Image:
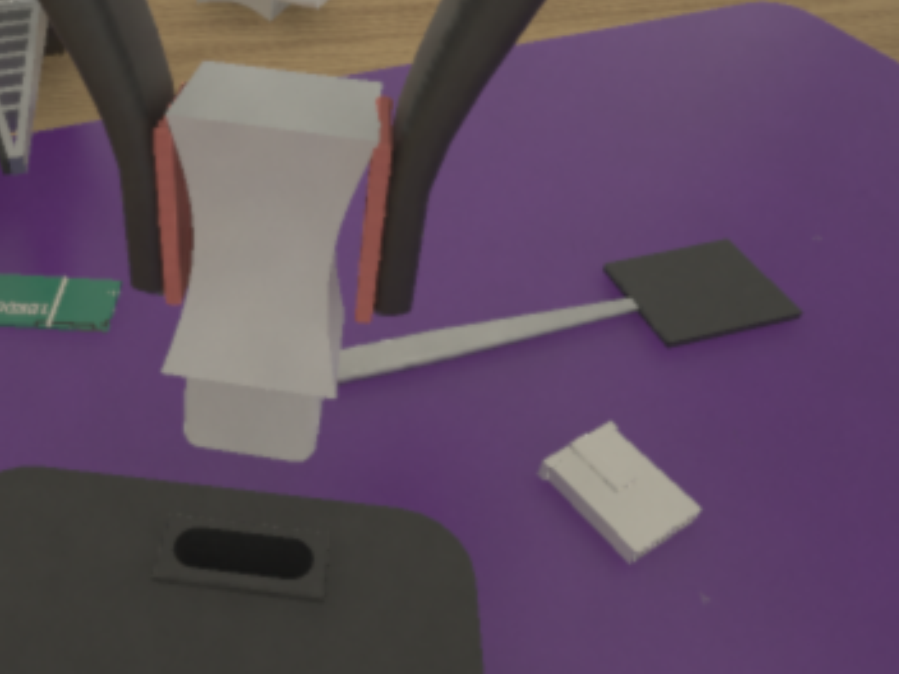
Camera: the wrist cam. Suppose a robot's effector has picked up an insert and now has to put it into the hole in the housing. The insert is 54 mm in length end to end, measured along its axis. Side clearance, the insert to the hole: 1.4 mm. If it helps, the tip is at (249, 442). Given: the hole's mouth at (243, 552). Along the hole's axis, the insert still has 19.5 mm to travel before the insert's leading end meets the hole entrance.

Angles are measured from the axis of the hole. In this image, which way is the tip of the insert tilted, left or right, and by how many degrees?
Left, 4 degrees

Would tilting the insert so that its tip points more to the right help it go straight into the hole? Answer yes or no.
yes

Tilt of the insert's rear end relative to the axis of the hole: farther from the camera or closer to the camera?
Farther

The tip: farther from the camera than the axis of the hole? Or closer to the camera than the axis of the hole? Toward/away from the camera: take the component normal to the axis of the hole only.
Farther

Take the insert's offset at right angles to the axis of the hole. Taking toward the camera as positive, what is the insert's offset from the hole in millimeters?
-5.5 mm
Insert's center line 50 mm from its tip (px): (279, 129)
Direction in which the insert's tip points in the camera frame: [-0.09, 0.84, 0.54]
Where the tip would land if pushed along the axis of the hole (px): (248, 524)
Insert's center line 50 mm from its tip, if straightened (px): (250, 139)
